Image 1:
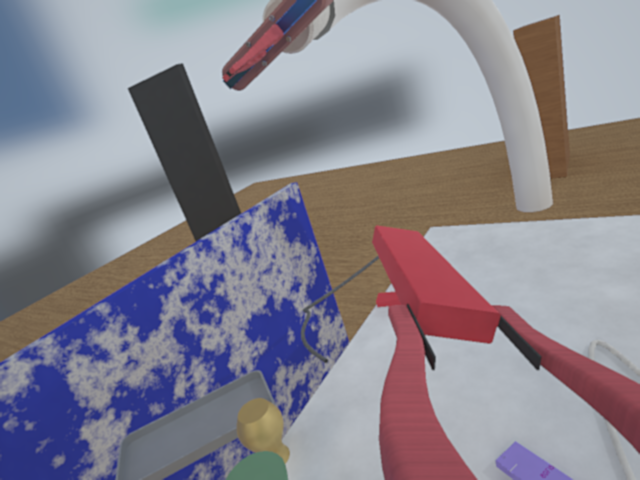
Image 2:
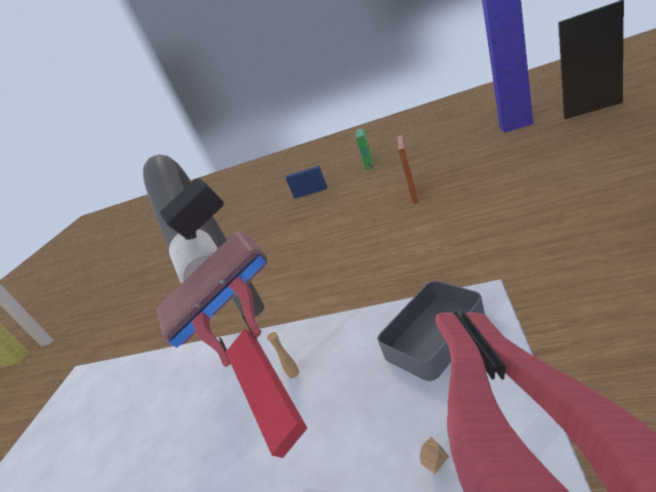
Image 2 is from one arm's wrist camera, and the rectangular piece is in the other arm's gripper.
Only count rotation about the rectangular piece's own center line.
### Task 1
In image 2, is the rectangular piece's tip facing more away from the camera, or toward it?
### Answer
Toward

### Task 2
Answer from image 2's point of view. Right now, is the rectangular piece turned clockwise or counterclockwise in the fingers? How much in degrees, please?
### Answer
Counterclockwise, 8.4°

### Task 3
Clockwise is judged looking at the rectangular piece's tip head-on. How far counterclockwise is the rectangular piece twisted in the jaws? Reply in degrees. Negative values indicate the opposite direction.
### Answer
8.4
